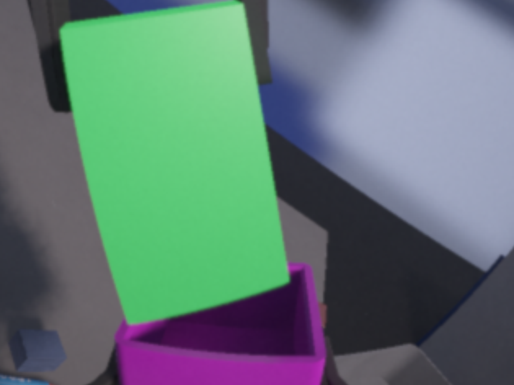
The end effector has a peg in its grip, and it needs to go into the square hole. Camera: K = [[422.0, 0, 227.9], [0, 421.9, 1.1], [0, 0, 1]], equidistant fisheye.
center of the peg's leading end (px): [194, 273]
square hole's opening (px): [227, 301]
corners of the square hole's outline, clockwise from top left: [168, 258], [300, 267], [310, 353], [128, 337]
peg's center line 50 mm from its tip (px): [156, 90]
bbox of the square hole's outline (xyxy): [128, 258, 310, 353]
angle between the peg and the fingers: 0.0°
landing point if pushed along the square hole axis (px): [194, 288]
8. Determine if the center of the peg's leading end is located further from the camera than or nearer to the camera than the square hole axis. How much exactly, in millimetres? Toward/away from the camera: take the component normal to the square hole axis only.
further, 5.9 mm
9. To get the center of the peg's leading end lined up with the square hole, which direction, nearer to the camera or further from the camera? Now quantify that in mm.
nearer, 5.9 mm
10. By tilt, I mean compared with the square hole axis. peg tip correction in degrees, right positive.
-11.4
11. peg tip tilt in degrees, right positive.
11.4
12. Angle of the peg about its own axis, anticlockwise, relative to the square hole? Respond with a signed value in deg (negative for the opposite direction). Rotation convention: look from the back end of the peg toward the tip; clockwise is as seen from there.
22.2
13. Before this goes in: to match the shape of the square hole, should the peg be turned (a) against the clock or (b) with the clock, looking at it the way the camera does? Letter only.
b
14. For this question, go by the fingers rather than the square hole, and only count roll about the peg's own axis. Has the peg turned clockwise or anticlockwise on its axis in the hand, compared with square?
anticlockwise
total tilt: 11.5°
